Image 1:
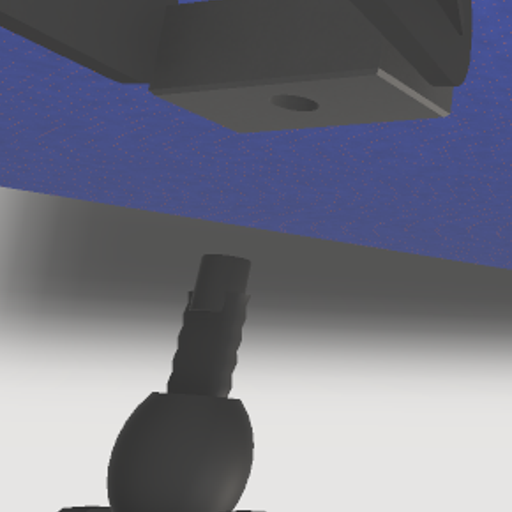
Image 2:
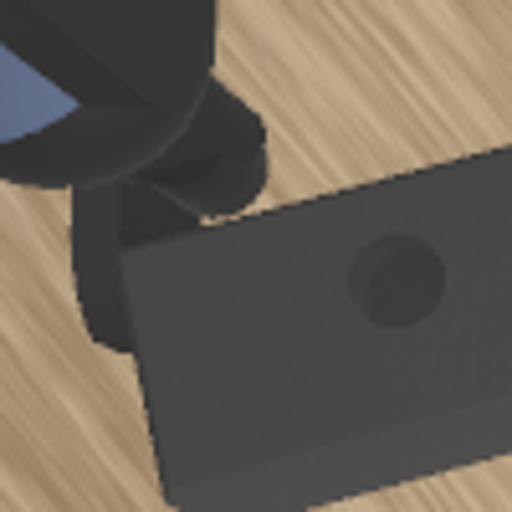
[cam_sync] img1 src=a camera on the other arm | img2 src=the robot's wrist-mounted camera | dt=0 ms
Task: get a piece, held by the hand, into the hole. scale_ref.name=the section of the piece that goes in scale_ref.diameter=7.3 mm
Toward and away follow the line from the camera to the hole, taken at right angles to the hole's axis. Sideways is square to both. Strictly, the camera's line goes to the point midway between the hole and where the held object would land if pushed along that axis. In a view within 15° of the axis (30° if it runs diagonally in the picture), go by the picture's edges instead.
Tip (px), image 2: (220, 170)
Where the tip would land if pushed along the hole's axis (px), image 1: (255, 99)
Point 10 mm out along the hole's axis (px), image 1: (284, 160)
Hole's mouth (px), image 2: (396, 280)

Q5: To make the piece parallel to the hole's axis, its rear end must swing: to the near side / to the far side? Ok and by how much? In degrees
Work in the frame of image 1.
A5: 1.1 degrees to the near side
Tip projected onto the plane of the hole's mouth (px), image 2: (323, 264)
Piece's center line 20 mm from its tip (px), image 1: (198, 390)

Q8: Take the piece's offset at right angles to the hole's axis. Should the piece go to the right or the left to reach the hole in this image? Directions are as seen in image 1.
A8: The right

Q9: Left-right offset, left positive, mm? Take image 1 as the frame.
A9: 5.9 mm
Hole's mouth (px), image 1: (294, 103)
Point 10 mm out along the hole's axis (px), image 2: (363, 248)
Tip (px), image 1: (227, 258)

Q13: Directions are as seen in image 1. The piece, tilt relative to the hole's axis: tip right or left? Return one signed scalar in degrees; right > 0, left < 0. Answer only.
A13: 2.1

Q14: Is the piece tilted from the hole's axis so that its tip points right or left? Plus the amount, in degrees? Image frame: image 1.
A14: 2.1 degrees right
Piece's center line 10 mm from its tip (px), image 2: (167, 129)
